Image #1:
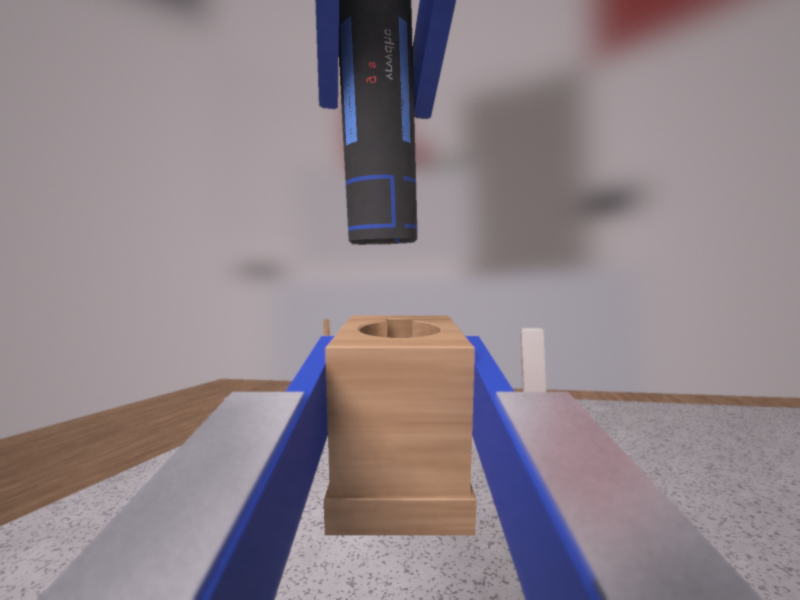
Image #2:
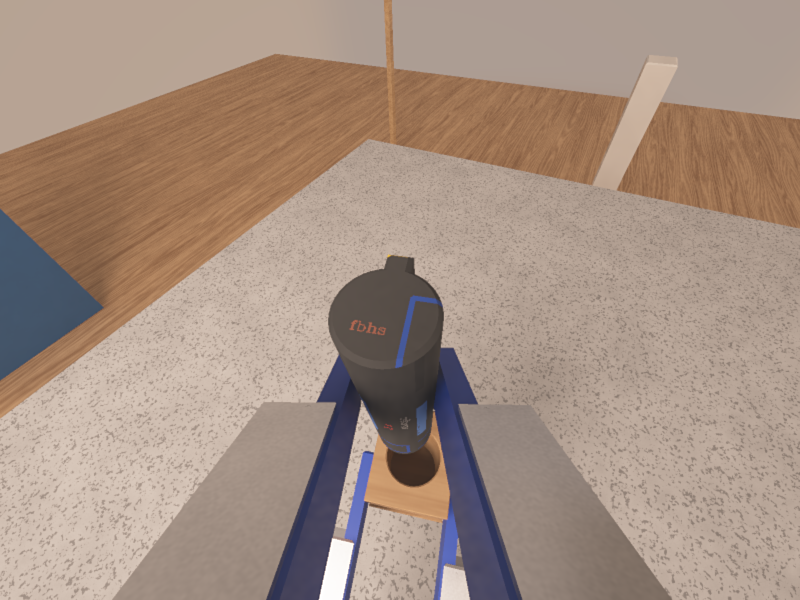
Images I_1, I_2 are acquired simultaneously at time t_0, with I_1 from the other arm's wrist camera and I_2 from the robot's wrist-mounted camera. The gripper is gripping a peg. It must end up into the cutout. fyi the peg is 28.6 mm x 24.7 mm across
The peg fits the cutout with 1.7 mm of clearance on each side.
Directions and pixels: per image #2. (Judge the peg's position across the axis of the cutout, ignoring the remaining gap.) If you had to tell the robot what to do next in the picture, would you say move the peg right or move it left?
I'd say move it right.
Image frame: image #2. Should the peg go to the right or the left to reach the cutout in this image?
The right
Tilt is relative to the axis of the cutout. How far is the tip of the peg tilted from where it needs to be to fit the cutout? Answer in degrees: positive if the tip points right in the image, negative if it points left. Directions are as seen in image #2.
+1.9°
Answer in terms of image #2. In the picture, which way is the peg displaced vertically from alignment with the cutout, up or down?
Up
